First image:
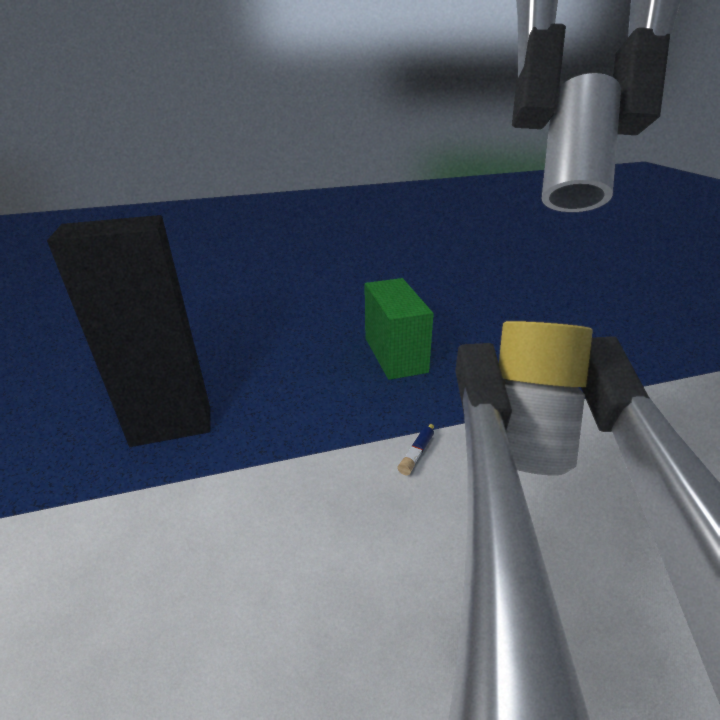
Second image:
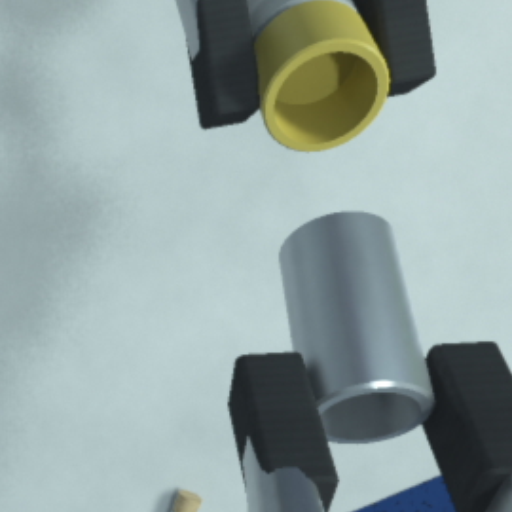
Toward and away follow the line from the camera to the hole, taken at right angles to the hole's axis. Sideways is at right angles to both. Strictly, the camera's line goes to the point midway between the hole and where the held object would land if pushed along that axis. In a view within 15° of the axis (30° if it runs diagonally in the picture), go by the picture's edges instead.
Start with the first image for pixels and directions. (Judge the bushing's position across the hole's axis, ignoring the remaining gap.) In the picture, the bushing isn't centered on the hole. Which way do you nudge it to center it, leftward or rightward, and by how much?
Leftward, 3.2 mm

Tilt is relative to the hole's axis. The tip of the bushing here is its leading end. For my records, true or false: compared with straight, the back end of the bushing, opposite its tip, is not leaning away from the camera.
False

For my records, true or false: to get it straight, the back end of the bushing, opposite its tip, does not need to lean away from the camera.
True

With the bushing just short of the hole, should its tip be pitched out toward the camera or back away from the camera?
Back away from the camera

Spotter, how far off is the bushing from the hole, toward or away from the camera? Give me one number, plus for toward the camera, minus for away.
-5.4 mm

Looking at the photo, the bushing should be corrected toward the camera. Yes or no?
Yes

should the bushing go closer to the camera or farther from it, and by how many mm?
closer to the camera, 5.4 mm
